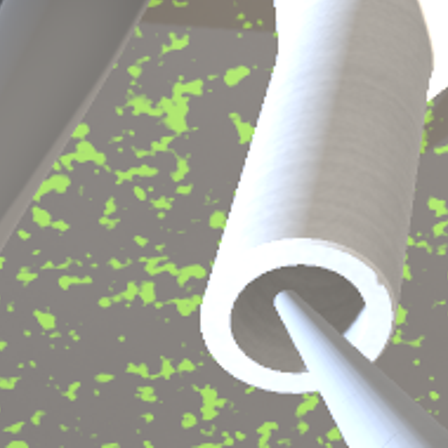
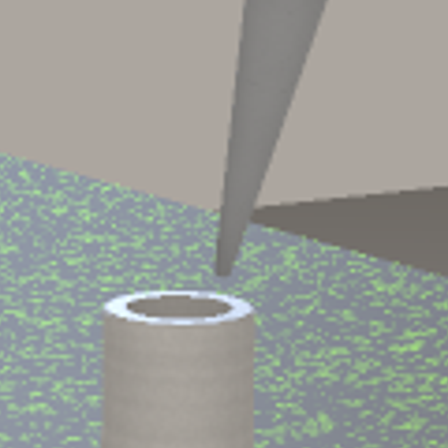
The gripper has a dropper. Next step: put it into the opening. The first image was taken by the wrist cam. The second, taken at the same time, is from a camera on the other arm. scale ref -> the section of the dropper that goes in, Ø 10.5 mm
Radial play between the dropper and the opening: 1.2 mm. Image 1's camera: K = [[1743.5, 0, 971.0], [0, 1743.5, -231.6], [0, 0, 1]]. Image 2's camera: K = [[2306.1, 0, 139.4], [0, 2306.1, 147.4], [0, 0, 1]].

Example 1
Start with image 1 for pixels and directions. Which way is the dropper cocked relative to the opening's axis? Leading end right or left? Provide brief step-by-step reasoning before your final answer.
Leading end at [285, 299]
20 mm back along its center line: [366, 404]
If it were straight, that would be at [251, 442]
The difference has a component of 104.9 px right
At about 11.98 px/mm, that's 104.9 / 11.98 = 8.8 mm
Its back end leans asin(8.8 / 20) = 26° that way, so its leading end points left
Answer: Left

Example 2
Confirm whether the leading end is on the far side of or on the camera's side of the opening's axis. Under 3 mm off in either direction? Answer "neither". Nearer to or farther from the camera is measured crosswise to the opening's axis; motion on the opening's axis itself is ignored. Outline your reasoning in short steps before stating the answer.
Image 1: leading end at [285, 299], opening at [299, 319]
Image 2: leading end at [222, 271], opening at [179, 307]
Let g be the gap along the axis, d the offset away from image 1's camera, and s the offset to the right in image 1
s ≈ -1.7 mm
In image 1 it looks -1.7 mm out along the axis: 0.6 g + 0.8 d + 0.01 s = -1.7
In image 2 it looks 4.4 mm out along the axis: 0.97 g - 0.22 s = 4.4
Solving: g = 4.2 mm, d = -5.2 mm
Answer: Camera's side

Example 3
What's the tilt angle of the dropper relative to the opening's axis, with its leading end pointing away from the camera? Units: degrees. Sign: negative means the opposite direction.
11
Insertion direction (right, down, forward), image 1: [-0.21, -0.34, 0.92]
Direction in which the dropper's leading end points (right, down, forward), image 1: [-0.64, -0.24, 0.72]
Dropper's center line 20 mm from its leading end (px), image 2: [252, 139]
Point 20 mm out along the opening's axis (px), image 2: [181, 144]
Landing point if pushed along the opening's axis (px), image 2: [221, 304]
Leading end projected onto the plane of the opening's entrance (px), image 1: [291, 274]

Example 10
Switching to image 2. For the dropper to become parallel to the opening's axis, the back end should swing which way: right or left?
Left
